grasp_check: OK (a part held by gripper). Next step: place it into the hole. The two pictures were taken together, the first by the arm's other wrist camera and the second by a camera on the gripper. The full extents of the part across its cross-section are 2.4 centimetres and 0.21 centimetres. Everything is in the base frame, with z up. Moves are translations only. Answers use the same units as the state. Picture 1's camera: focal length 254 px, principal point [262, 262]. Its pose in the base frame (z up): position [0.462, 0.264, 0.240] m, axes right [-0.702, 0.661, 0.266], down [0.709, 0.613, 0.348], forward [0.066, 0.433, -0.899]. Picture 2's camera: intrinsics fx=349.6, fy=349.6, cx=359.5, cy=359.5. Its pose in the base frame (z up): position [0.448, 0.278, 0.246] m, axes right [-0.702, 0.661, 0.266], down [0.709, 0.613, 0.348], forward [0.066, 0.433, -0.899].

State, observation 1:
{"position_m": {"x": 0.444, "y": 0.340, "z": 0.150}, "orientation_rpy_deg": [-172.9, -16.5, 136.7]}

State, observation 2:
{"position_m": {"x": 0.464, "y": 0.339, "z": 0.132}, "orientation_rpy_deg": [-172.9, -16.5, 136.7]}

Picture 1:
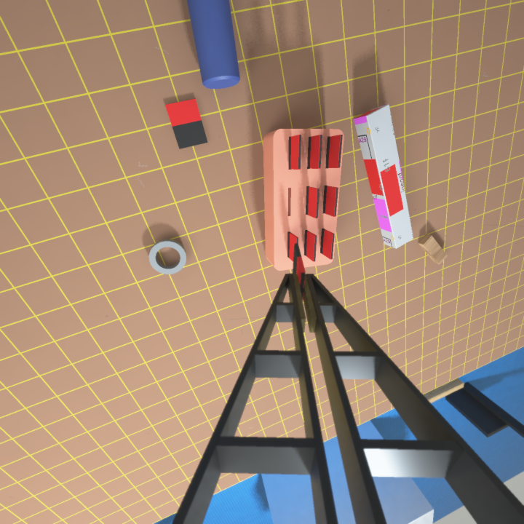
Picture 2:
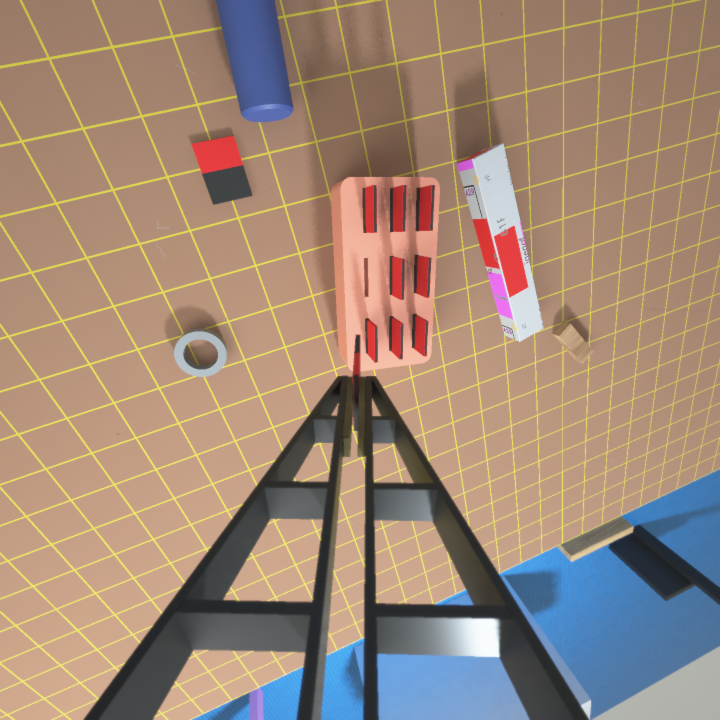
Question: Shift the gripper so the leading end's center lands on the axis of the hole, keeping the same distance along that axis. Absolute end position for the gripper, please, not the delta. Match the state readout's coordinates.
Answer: {"x": 0.428, "y": 0.342, "z": 0.132}
